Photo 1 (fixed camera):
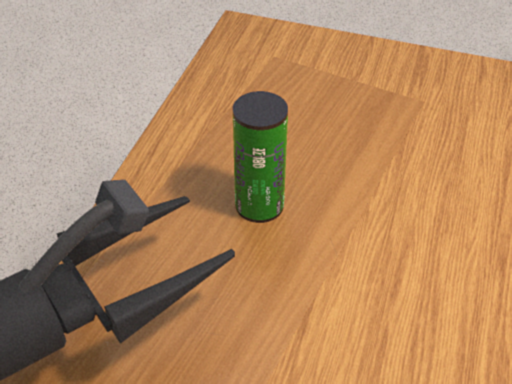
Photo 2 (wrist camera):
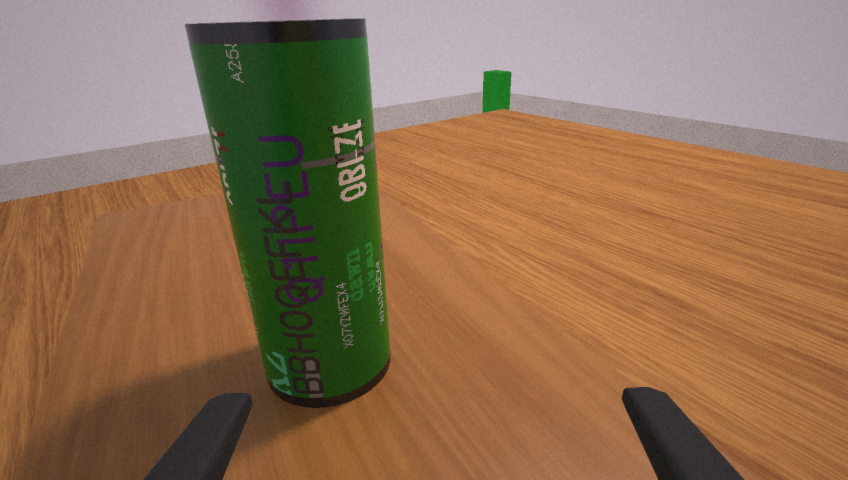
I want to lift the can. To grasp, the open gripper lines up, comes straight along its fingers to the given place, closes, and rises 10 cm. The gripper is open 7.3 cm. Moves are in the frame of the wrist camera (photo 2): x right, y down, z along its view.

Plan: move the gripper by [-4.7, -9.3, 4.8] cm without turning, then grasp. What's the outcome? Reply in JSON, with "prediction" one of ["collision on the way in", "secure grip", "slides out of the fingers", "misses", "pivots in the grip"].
{"prediction": "secure grip"}
